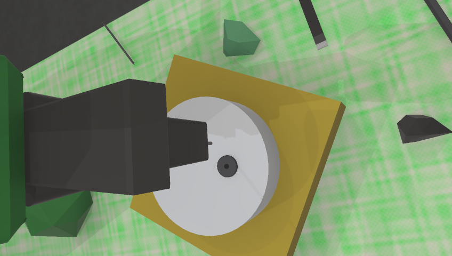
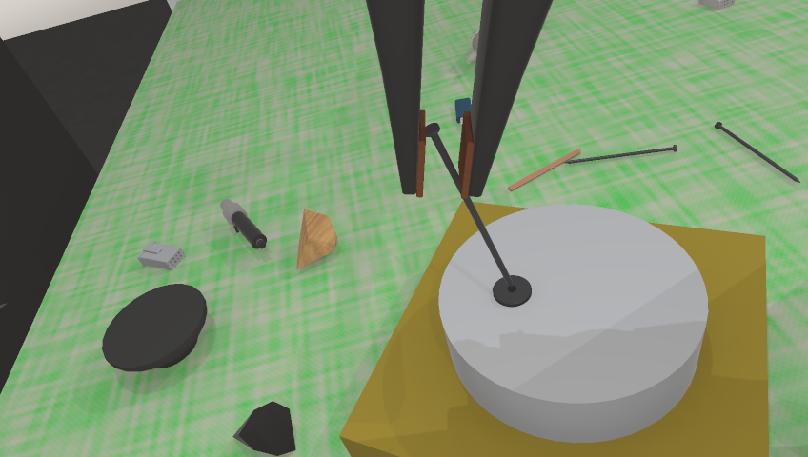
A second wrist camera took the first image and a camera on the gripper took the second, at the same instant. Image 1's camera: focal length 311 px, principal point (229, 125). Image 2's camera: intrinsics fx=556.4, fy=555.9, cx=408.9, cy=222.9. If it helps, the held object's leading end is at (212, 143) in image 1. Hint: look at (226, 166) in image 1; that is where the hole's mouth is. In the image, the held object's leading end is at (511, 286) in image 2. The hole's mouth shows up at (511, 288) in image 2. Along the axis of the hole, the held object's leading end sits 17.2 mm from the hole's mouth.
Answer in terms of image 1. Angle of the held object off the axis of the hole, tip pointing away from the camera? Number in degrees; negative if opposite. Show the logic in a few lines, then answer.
If it were straight, the held object would be seen about 28° from end-on
It's seen about 15° from end-on
Its rear end leans 28 - 15 = 13° toward the camera, so its tip points away from the camera
Answer: 13
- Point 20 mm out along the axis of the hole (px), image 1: (210, 169)
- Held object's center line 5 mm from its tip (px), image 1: (209, 143)
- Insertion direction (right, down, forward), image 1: [0.43, 0.04, 0.90]
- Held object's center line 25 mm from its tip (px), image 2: (484, 232)
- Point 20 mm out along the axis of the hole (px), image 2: (506, 248)
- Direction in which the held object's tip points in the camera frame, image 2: [0.42, 0.68, 0.60]
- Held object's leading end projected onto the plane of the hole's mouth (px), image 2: (516, 321)
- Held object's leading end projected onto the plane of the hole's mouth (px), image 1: (225, 142)
